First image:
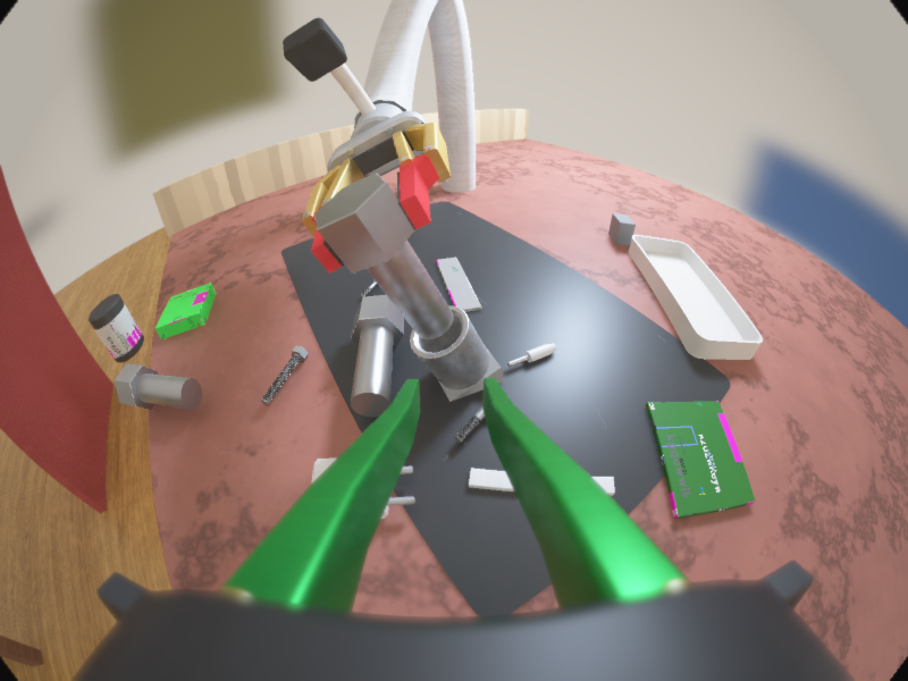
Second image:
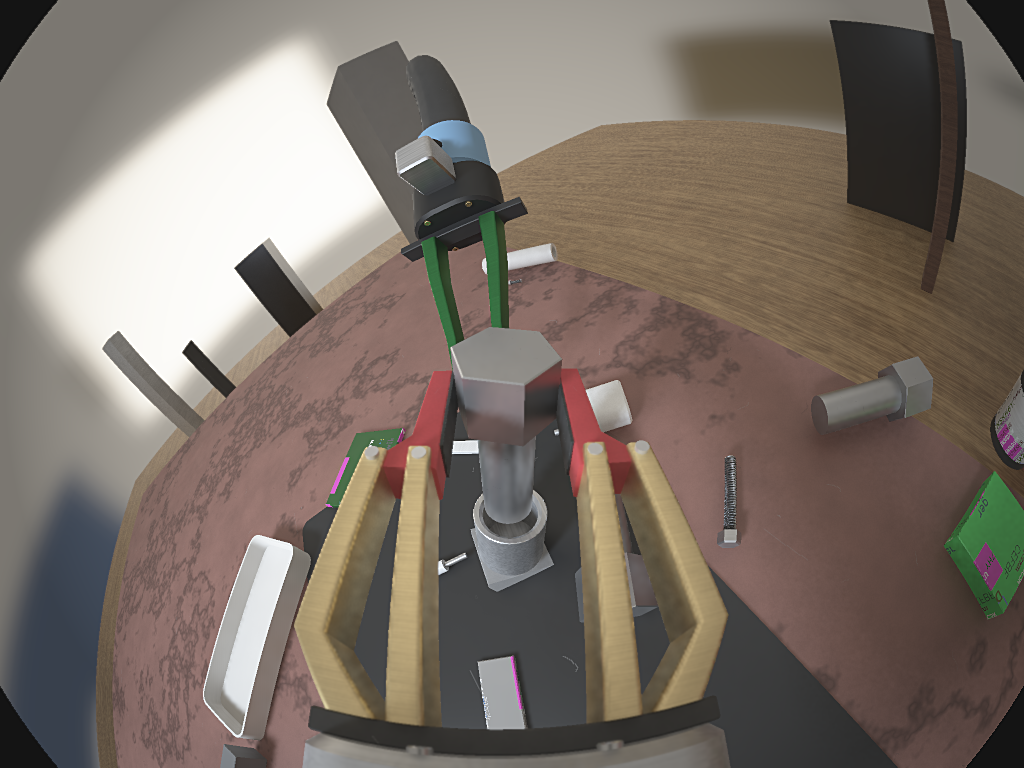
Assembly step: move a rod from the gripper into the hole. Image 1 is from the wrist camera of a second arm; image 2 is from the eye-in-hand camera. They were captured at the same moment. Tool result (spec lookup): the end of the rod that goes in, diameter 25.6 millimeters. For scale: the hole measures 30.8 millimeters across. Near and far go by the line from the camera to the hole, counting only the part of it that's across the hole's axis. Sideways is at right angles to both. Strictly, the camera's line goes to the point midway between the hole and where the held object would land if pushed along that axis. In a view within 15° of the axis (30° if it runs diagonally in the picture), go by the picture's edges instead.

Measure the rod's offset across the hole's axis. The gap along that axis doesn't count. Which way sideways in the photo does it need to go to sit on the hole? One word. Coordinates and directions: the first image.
left

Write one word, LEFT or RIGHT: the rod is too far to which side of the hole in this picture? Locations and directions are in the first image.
RIGHT
